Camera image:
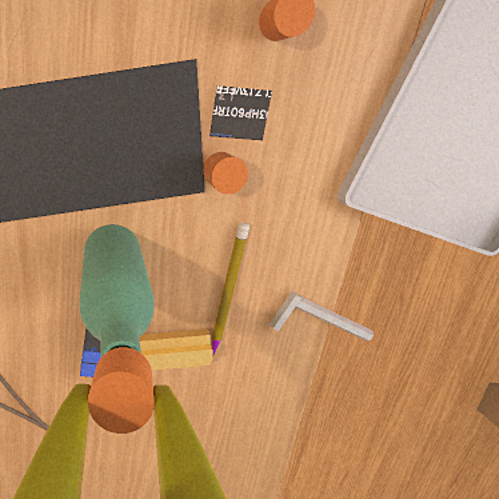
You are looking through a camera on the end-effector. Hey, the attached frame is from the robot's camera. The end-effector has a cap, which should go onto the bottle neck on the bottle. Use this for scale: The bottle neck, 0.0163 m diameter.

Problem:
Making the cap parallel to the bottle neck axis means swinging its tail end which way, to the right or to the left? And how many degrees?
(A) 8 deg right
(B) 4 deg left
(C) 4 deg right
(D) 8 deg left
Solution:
C

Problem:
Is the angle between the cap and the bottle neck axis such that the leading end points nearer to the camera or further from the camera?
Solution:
further

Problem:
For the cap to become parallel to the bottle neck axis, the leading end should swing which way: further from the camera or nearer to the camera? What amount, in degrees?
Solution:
nearer, 12 deg

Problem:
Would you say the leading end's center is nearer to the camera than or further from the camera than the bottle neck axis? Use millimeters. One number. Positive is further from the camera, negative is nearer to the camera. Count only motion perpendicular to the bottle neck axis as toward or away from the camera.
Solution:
-3.7

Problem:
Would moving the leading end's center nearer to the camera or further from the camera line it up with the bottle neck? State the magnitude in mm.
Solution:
further, 3.7 mm
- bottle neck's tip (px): (121, 359)
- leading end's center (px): (123, 374)
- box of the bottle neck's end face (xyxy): [101, 341, 142, 377]
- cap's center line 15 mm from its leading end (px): (122, 390)
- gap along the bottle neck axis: 17.0 mm
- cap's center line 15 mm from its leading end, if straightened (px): (125, 398)
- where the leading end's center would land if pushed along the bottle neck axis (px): (121, 351)
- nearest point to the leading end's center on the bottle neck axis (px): (123, 383)
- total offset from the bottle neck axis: 3.8 mm
